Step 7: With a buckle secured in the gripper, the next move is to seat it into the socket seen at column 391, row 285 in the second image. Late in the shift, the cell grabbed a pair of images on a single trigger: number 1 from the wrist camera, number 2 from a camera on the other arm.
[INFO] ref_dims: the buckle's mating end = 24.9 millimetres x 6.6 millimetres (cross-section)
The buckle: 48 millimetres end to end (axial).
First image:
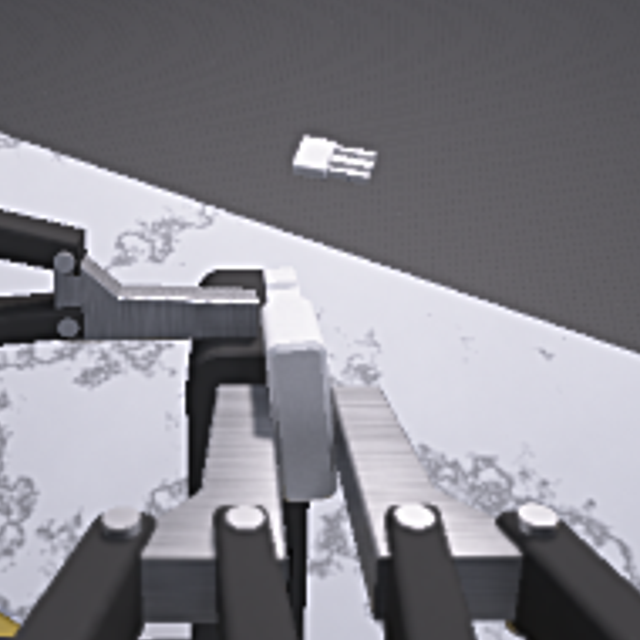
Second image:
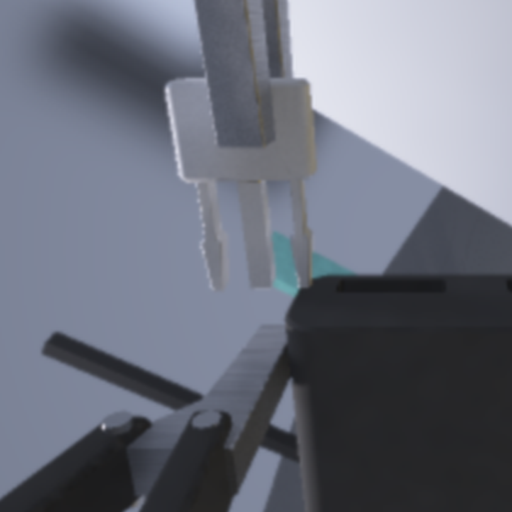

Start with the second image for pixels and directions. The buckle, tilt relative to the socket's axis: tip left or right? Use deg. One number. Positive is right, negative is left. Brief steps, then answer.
Tip at (263, 284)
30 mm back along its center line: (249, 162)
If it were straight, that would be at (249, 162)
The difference has a component of 0.5 px right
At about 4.66 px/mm, that's 0.5 / 4.66 = 0.1 mm
Its rear end leans asin(0.1 / 30) = 0° that way
Final answer: 0
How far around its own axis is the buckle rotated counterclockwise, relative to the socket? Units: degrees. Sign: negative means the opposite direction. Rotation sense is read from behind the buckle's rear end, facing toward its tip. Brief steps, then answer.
Across its tip, its midline runs from (215, 286) to (310, 281)
Matched to the socket, that would run from (217, 283) to (310, 284)
So it's rolled about 6° counterclockwise
Final answer: 6
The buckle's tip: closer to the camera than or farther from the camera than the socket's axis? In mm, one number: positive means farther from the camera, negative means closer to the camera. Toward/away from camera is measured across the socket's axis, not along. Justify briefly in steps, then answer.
The second image: tip at (263, 284), socket at (391, 285)
The first image: tip at (283, 317), socket at (278, 443)
Let g be the gap along the axis, d the offset away from the second image's camera, and s the offset to the right in the second image
s ≈ -30.3 mm
In the second image it looks 1.6 mm out along the axis: 0.9 g + 0.42 d + 0.05 s = 1.6
In the first image it looks 4.1 mm across the axis (right is positive): 1.0 d + 0.09 s = 4.1
Solving: g = 0.3 mm, d = 6.8 mm
Final answer: 6.8
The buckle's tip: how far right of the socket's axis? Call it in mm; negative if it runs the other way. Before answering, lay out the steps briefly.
Tip at (263, 284), socket at (391, 285)
Gap along the axis ≈ 0.2 mm
Pushed straight in, it lands at (263, 284)
Its miss has a component of 127.5 px left
Scale that way ≈ 4.21 px/mm
Offset = 127.5 / 4.21 = 30.3 mm
Final answer: -30.3
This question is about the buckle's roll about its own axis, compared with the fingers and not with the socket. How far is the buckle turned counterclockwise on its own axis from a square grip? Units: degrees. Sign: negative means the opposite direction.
6
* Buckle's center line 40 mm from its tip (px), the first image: (299, 404)
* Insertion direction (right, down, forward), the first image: [-0.01, -0.31, 0.95]
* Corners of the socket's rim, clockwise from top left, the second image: (340, 278), (445, 278), (446, 292), (334, 292)
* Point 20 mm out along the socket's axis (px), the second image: (389, 206)
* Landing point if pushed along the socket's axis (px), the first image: (283, 317)
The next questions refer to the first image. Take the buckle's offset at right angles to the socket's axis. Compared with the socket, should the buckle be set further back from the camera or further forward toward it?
Further back
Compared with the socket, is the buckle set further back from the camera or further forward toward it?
Further forward
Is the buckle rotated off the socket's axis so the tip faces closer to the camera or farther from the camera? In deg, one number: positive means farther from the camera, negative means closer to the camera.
0
